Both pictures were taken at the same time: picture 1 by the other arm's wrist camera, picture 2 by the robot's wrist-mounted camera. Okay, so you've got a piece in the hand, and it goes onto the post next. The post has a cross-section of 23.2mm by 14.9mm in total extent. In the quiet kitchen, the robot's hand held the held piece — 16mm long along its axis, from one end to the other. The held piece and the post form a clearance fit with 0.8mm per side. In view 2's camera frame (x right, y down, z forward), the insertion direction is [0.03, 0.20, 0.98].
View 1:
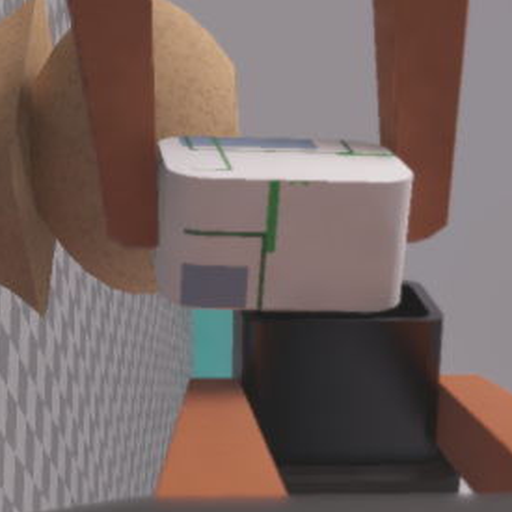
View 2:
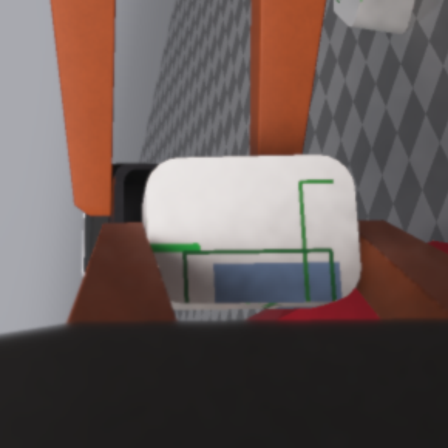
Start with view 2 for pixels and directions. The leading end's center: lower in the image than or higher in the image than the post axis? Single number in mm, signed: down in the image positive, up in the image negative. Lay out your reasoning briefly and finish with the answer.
Leading end at [238, 241], post at [190, 213]
Gap along the axis ≈ 0.9 mm
Pushed straight on, it lands at [237, 242]
Its miss has a component of 29.0 px down in the image
Scale that way ≈ 6.61 px/mm
Offset = 29.0 / 6.61 = 4.4 mm
=> 4.4
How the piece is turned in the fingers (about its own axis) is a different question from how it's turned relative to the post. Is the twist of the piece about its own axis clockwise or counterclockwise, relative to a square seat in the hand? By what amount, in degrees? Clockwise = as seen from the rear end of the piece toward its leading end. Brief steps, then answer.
Across its leading end, its midline runs from [235, 175] to [242, 309]
Square in the fingers, that would run from [235, 175] to [242, 309]
So it's rolled about 0°
=> 0°
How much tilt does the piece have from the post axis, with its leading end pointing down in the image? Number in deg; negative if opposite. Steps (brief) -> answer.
Leading end at [238, 241]
10 mm back along its center line: [246, 233]
If it were straight, that would be at [250, 235]
The difference has a component of 1.6 px up in the image
At about 7.08 px/mm, that's 1.6 / 7.08 = 0.2 mm
Its rear end leans asin(0.2 / 10) = 1° that way, so its leading end points down in the image
=> 1
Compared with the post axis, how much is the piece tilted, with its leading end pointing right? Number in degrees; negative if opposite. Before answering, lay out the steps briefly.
Leading end at [238, 241]
10 mm back along its center line: [246, 233]
If it were straight, that would be at [250, 235]
The difference has a component of 3.3 px left
At about 7.11 px/mm, that's 3.3 / 7.11 = 0.5 mm
Its rear end leans asin(0.5 / 10) = 3° that way, so its leading end points right
=> 3
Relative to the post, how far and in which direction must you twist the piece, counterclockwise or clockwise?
Twist it 2° clockwise.
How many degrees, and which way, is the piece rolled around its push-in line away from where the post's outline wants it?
2° counterclockwise.
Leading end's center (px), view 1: [271, 282]
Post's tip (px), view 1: [334, 300]
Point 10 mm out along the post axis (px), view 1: [337, 219]
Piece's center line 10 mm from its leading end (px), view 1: [277, 204]
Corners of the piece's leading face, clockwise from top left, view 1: [149, 254], [367, 259], [407, 313], [163, 309]
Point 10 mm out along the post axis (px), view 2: [199, 205]
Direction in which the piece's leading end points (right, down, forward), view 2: [0.08, 0.22, 0.97]
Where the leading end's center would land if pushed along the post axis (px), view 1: [271, 289]
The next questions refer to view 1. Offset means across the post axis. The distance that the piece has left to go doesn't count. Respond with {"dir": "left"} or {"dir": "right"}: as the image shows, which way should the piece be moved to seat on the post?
{"dir": "right"}
